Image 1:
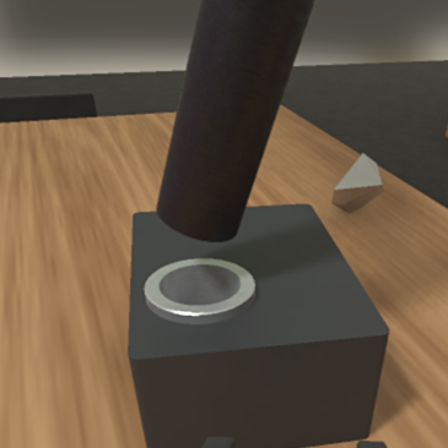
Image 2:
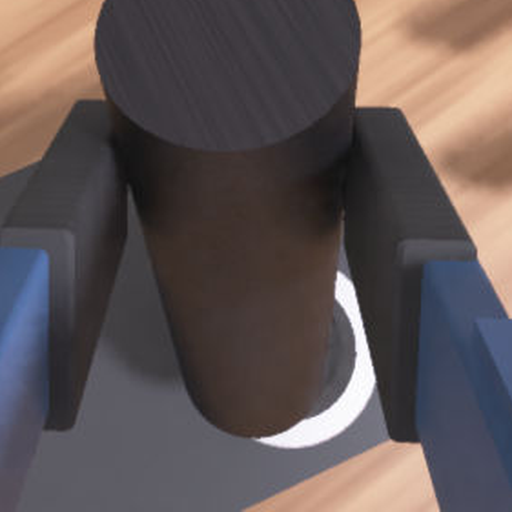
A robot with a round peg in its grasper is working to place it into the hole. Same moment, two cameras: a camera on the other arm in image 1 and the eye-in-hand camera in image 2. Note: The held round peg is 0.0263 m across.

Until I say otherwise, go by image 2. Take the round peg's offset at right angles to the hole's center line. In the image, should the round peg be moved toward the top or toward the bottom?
Top
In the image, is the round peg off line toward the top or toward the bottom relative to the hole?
Toward the bottom
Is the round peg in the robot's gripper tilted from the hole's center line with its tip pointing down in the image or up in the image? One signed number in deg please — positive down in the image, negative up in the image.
18.4
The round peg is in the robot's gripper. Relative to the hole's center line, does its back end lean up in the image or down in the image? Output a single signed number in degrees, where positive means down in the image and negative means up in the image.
-18.4
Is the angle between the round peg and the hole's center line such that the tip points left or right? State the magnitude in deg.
right, 1.3 deg
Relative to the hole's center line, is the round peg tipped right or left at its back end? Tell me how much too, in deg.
left, 1.3 deg
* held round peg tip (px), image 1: (197, 218)
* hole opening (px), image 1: (200, 283)
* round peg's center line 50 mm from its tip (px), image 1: (244, 48)
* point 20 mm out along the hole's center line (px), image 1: (195, 226)
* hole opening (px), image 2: (288, 347)
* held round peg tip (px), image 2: (253, 360)
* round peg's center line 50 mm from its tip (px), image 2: (244, 249)
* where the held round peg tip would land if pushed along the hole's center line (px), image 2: (253, 356)
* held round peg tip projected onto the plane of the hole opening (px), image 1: (202, 273)
